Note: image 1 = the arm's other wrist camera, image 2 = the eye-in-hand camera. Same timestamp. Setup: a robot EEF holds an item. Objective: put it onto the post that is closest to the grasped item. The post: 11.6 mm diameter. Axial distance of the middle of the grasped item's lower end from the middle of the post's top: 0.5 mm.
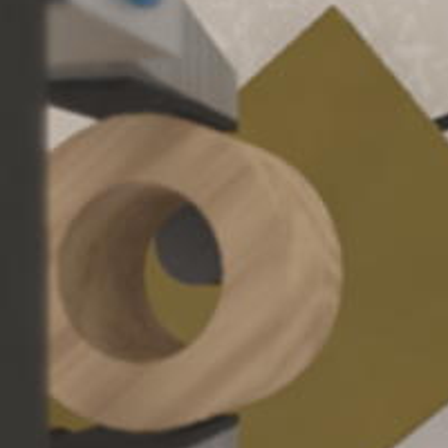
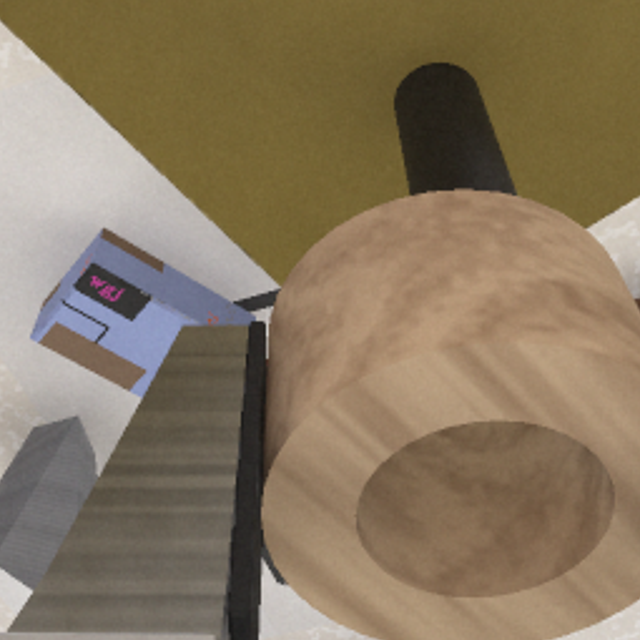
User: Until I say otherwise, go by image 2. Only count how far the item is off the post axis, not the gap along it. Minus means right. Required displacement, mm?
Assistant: -4.8 mm
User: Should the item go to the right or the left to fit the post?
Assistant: It should go to the right.
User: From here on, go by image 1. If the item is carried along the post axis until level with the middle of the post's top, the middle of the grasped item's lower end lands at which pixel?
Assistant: (216, 274)
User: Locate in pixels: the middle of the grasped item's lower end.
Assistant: (214, 274)
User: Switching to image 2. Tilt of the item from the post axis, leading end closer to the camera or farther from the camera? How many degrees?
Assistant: Farther, 1°
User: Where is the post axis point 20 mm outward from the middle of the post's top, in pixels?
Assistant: (540, 488)
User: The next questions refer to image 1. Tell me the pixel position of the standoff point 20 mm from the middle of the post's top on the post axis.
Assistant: (119, 235)
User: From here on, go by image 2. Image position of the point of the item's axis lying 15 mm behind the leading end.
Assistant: (473, 464)
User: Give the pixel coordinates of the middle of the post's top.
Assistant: (494, 314)
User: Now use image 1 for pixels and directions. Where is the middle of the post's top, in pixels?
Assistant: (195, 241)
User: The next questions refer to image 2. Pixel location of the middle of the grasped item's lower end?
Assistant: (447, 341)
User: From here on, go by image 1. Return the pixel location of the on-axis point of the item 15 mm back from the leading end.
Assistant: (159, 273)
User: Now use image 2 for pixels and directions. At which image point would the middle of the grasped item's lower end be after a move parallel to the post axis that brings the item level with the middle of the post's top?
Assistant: (446, 337)
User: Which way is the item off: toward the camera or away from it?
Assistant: Away from the camera, 1.6 mm.
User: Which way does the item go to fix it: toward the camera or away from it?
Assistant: Toward the camera, 1.6 mm.
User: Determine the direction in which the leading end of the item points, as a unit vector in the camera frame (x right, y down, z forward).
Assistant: [-0.01, -0.48, 0.87]
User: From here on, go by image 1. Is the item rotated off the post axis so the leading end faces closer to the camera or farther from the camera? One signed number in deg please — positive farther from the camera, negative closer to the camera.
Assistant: -1
